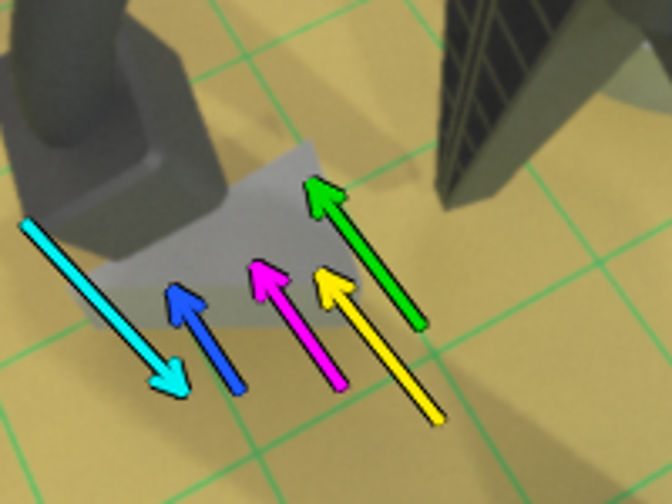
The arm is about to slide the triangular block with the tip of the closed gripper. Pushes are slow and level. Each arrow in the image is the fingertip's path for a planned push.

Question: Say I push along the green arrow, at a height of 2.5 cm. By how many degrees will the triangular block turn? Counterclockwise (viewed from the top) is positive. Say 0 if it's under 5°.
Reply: 8
